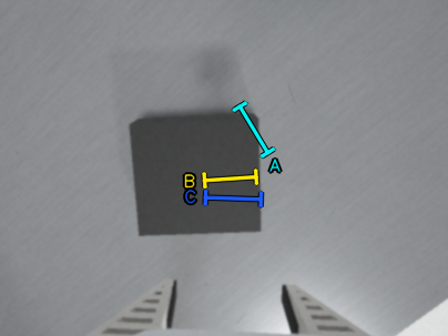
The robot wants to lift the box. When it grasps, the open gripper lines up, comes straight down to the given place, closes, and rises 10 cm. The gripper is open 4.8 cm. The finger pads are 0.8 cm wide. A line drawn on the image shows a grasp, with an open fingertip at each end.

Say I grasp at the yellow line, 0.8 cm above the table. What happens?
A finger hits the box on the way in.
